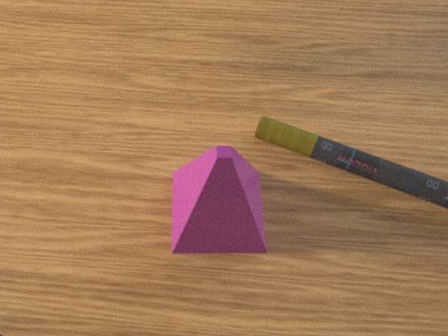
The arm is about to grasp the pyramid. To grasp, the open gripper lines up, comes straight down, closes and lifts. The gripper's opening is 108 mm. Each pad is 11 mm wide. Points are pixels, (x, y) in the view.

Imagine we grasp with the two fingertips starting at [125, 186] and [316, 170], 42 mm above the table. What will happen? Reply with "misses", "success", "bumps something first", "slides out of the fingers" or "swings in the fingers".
success
